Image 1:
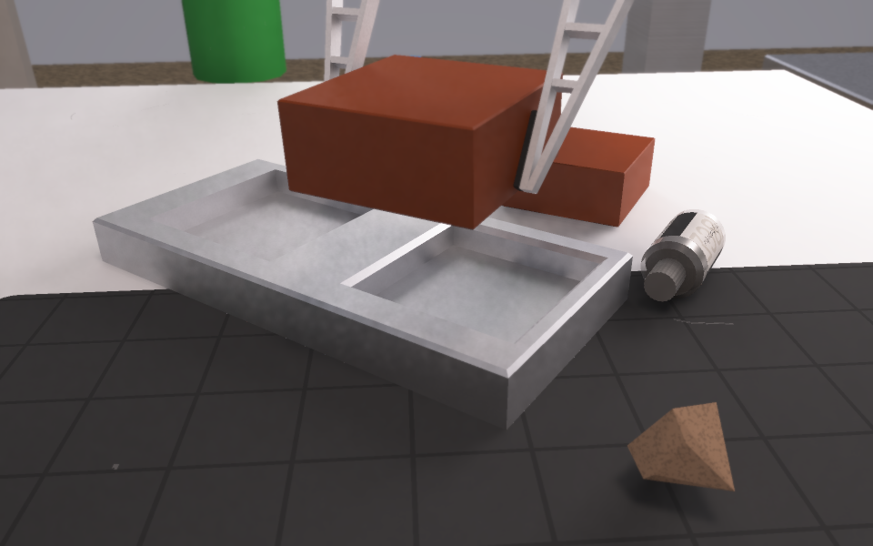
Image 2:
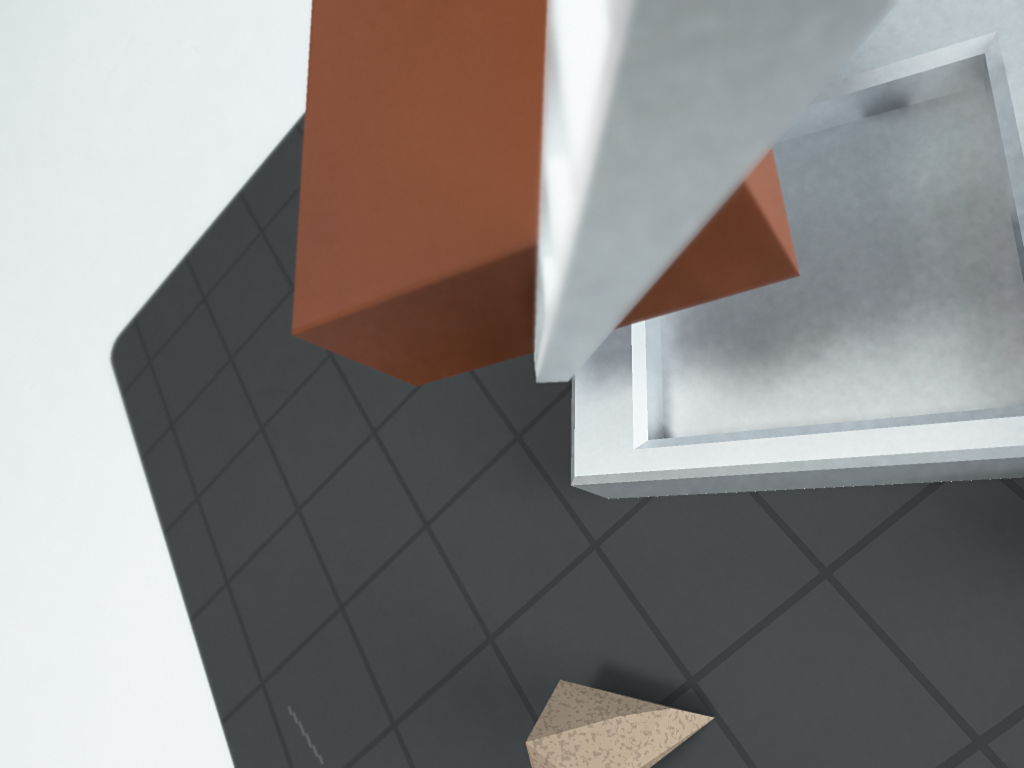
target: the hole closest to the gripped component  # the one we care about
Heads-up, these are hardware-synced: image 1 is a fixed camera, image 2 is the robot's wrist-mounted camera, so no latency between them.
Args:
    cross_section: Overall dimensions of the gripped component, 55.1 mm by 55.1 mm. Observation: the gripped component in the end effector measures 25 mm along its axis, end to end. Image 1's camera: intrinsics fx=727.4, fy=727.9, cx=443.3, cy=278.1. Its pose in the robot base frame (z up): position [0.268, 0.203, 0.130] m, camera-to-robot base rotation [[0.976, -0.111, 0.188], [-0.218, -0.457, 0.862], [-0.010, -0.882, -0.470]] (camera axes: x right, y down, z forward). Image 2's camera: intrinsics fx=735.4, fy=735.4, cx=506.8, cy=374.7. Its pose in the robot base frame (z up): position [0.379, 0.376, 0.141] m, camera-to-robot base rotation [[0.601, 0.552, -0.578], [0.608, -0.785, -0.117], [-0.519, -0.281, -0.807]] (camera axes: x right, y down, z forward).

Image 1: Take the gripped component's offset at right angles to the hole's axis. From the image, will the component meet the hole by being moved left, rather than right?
No
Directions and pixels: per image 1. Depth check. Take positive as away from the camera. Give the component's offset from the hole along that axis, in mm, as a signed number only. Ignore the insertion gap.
-20.6
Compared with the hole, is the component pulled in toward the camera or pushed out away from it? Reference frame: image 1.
Pulled in
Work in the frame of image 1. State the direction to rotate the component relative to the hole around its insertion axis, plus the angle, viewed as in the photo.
clockwise, 6°
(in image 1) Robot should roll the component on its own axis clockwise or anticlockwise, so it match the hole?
clockwise
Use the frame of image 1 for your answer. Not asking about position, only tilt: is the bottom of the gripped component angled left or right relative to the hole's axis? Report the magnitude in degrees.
Right, 1 degree
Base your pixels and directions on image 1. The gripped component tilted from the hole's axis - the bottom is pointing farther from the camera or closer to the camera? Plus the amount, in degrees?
Farther, 1 degree
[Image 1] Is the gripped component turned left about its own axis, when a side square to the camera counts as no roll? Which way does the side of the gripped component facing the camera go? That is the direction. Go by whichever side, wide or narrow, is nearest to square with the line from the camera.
Yes
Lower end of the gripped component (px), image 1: (429, 173)
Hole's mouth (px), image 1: (478, 270)
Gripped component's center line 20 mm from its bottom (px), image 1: (427, 103)
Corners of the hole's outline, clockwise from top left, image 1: (348, 282), (453, 219), (600, 258), (512, 338)
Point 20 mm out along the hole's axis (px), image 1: (478, 214)
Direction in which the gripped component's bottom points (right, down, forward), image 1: [0.02, 0.87, 0.49]
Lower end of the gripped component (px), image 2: (566, 164)
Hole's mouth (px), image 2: (806, 250)
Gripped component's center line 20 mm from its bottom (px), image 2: (488, 83)
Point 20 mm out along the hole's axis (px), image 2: (781, 194)
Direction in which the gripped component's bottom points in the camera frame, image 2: [0.54, 0.27, 0.80]
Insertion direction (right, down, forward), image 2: [0.52, 0.28, 0.81]
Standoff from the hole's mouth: 41.0 mm
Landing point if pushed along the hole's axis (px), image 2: (664, 276)
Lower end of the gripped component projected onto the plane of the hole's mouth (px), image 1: (432, 301)
